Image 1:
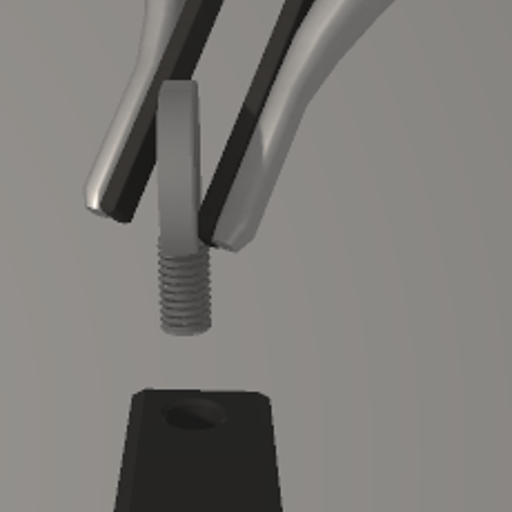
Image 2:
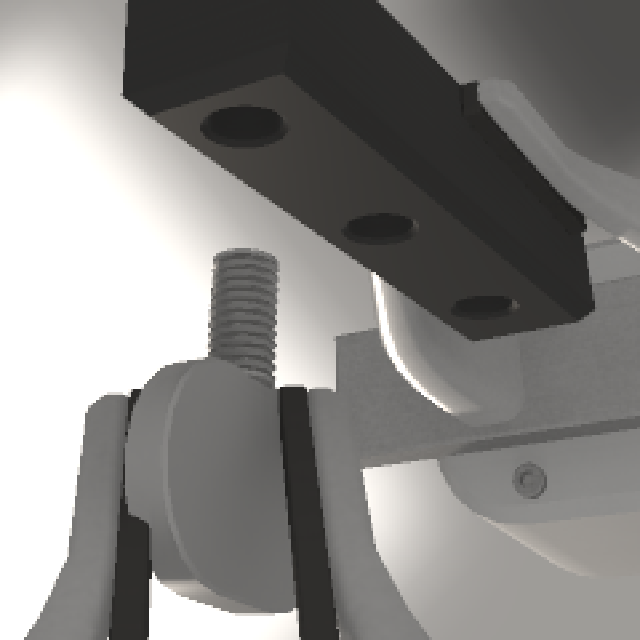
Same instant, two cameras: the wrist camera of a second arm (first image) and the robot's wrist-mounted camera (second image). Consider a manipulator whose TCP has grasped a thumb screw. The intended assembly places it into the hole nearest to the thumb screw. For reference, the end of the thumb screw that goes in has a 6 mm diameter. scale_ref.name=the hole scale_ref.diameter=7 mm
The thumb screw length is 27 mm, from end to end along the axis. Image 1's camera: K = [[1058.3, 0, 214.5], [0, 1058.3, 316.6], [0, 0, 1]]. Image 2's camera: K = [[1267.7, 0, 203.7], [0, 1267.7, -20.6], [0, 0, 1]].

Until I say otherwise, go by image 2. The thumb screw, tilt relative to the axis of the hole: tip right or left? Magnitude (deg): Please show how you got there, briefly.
Tip at (246,260)
20 mm back along its center line: (233,501)
If it were straight, that would be at (247,501)
The difference has a component of 14.1 px left
At about 12.73 px/mm, that's 14.1 / 12.73 = 1.1 mm
Its back end leans asin(1.1 / 20) = 3° that way, so its tip points right
=> 3 degrees right
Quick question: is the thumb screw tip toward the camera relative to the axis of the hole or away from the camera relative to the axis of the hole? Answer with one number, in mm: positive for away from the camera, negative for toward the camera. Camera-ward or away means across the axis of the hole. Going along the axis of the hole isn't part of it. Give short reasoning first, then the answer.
Image 2: tip at (246,260), hole at (244,127)
Image 1: tip at (186,327), hole at (193,413)
Let g be the gap along the axis, d the offset away from image 2's camera, and s the offset to the right in image 2
s ≈ 0.1 mm
In image 2 it looks 11.6 mm out along the axis: 0.88 g + 0.47 d = 11.6
In image 1 it looks 9.8 mm out along the axis: 0.89 g - 0.39 d - 0.25 s = 9.8
Solving: g = 12.0 mm, d = 2.2 mm
=> +2.2
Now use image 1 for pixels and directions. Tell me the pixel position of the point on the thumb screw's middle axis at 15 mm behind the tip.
(182,199)
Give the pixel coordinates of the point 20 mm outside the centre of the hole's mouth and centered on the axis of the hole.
(197,256)
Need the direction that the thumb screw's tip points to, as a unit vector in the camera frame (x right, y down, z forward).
[0.02, 0.94, 0.35]
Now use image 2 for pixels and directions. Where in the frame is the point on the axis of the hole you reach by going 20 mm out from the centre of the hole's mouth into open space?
(245,342)
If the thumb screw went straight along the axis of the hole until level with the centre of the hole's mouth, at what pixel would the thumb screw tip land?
(245,138)
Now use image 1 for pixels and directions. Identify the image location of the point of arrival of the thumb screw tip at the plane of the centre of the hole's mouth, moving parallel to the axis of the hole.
(184,420)
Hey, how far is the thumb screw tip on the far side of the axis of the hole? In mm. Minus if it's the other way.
-1.8
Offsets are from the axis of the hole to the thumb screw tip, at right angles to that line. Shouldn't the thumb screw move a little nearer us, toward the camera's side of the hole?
No
